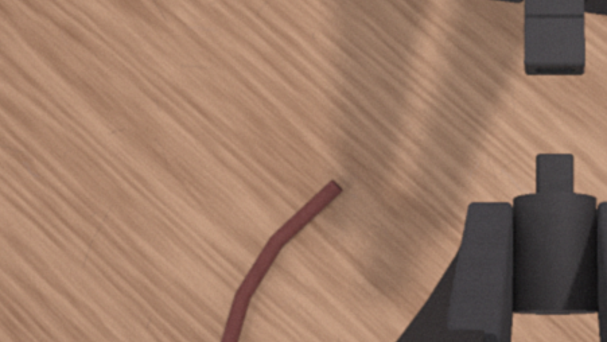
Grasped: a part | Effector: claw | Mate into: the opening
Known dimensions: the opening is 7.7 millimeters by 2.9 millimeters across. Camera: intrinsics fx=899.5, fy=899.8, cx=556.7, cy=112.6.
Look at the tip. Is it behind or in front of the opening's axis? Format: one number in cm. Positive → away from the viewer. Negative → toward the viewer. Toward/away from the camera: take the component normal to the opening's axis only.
0.00
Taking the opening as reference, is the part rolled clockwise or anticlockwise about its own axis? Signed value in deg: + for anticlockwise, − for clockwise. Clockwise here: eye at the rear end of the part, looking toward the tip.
0
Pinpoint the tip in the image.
(554, 154)
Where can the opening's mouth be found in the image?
(554, 70)
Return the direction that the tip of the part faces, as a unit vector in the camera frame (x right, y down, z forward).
[0.00, -0.96, 0.28]
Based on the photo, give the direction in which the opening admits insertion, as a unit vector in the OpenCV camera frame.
[0.00, -0.96, 0.28]
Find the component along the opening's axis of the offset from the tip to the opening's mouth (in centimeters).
1.64
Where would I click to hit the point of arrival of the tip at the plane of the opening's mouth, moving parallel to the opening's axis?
(554, 70)
